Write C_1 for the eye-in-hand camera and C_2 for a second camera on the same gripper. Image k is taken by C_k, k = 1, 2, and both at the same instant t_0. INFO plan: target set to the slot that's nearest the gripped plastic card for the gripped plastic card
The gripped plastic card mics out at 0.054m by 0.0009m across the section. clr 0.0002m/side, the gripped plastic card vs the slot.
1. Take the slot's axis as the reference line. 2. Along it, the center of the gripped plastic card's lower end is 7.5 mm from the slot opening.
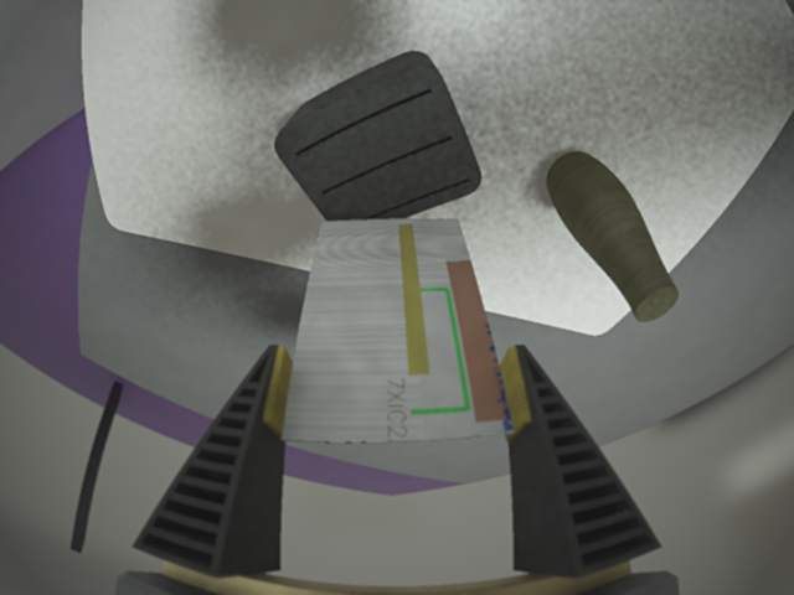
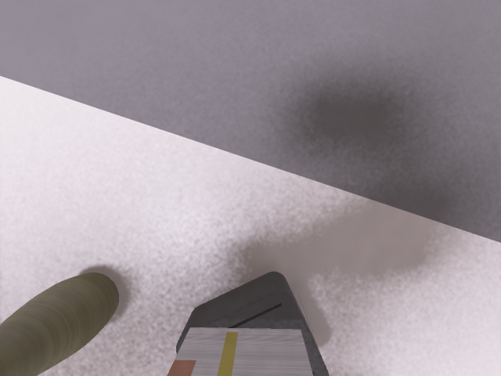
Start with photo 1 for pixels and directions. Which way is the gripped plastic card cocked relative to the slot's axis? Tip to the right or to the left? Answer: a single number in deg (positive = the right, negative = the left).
-2.0
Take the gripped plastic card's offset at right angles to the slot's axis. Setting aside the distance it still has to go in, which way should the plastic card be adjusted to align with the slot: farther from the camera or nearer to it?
Nearer
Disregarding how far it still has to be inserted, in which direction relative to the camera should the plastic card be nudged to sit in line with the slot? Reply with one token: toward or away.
toward
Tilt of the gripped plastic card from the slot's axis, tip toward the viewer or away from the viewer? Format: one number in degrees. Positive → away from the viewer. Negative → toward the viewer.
1.6
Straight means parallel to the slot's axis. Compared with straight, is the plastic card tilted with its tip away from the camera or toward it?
It's tilted with its tip away from the camera.
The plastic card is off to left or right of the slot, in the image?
Left
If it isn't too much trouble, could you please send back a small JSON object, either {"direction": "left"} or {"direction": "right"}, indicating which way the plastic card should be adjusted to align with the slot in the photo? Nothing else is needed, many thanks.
{"direction": "right"}
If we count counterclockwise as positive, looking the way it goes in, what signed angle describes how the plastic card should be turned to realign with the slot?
25.4°
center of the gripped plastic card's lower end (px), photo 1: [390, 219]
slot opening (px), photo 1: [405, 203]
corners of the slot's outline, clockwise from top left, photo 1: [348, 225], [466, 179], [467, 182], [350, 227]
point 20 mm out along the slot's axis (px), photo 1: [406, 233]
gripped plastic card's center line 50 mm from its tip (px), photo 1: [393, 319]
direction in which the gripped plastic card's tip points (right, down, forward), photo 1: [-0.04, -0.73, 0.68]
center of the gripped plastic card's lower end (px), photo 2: [245, 329]
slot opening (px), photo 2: [233, 327]
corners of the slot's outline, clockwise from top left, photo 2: [186, 347], [279, 303], [280, 306], [187, 350]
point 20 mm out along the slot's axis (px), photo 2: [230, 348]
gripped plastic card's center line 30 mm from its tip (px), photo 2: [240, 369]
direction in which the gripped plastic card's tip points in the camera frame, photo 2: [0.04, -0.02, 1.00]
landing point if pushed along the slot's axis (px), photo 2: [245, 321]
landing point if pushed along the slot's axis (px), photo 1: [390, 209]
